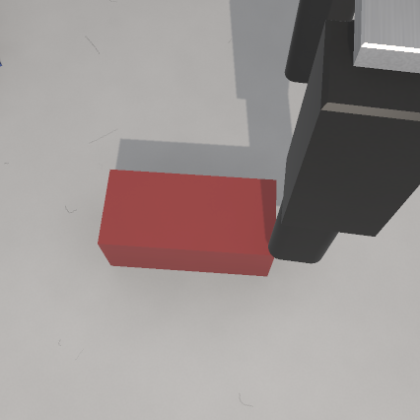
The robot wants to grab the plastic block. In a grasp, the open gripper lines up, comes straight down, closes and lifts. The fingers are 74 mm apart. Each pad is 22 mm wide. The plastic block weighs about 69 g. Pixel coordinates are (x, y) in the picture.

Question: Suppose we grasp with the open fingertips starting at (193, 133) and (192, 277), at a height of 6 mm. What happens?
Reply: It's held firmly, and lifts cleanly.
